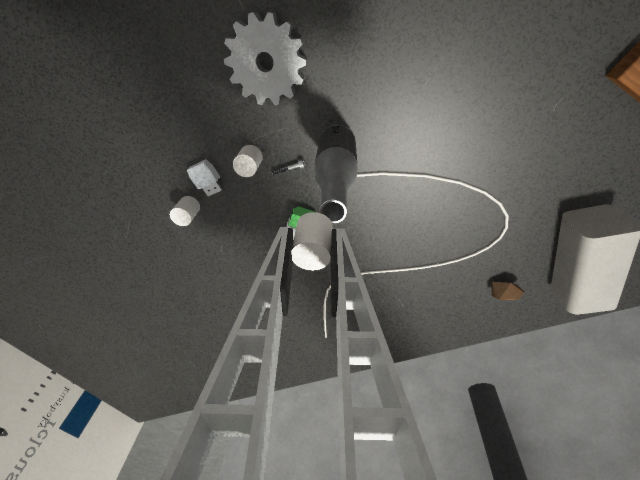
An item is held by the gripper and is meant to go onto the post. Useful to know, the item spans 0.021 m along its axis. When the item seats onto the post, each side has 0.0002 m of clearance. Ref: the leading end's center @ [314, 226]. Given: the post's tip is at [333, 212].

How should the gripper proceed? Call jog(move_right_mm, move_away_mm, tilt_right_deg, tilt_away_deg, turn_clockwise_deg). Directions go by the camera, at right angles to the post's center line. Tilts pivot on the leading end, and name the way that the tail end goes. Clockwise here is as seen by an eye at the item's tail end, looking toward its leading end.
jog(8.2, -4.4, 0, -7, 0)
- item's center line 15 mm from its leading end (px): [311, 247]
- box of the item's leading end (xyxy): [297, 211, 332, 239]
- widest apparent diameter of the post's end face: 28 px
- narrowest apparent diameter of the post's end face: 24 px
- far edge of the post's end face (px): [331, 223]
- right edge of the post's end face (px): [346, 213]
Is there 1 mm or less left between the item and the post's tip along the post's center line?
no
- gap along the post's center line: 8 mm
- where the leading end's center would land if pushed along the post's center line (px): [315, 217]
